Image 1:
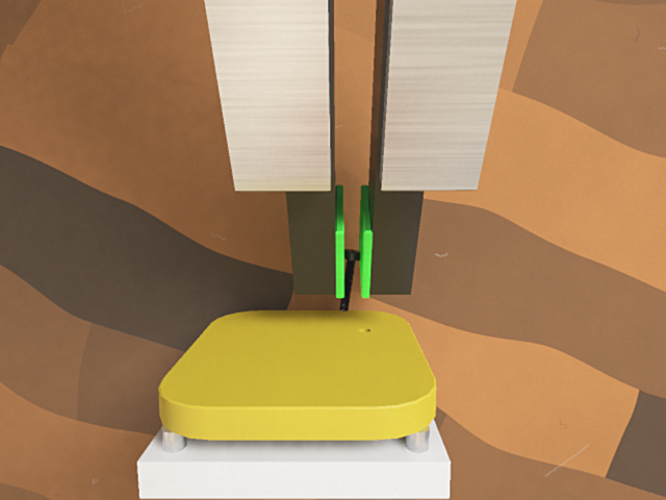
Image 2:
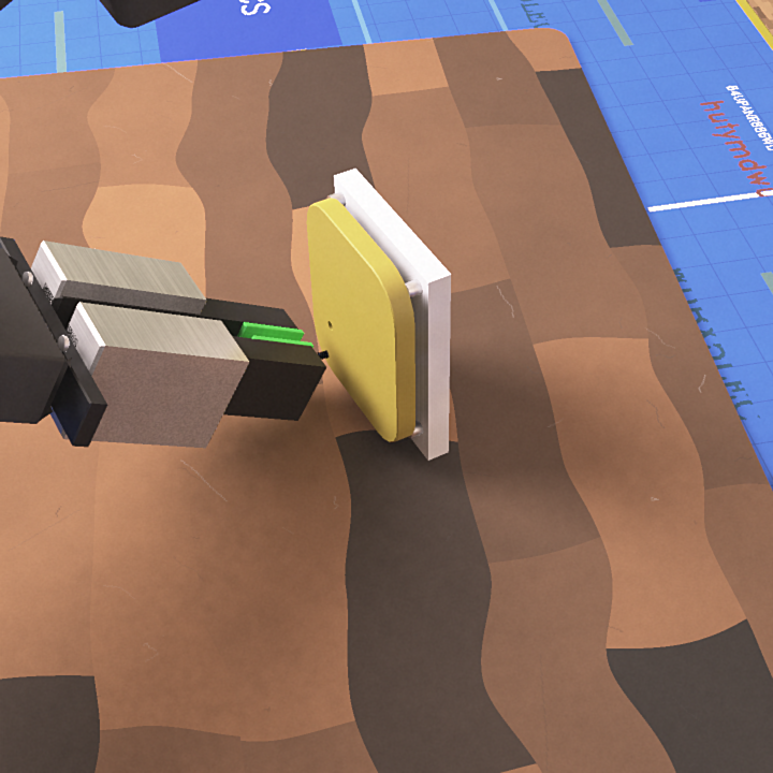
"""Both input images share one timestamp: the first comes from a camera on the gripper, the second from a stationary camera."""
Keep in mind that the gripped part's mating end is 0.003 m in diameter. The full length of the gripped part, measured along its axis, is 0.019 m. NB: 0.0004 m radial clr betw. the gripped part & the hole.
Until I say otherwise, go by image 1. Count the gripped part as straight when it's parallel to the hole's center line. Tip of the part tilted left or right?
Left
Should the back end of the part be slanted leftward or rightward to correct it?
It should be slanted leftward.
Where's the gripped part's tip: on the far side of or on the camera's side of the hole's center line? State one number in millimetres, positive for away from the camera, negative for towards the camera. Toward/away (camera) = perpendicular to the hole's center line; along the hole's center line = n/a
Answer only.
+6.2
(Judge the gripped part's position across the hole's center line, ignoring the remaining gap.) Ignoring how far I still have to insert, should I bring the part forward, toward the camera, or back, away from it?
I should bring it forward.
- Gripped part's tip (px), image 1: (343, 310)
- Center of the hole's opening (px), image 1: (364, 330)
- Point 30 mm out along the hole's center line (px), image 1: (364, 232)
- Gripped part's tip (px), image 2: (327, 354)
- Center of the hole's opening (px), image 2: (330, 325)
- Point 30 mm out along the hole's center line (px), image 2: (253, 354)
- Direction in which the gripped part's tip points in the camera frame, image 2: [0.94, -0.25, 0.24]
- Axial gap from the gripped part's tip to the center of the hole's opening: 4.6 mm
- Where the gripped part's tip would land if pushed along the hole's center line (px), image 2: (339, 349)
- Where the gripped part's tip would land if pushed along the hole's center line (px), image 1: (343, 324)
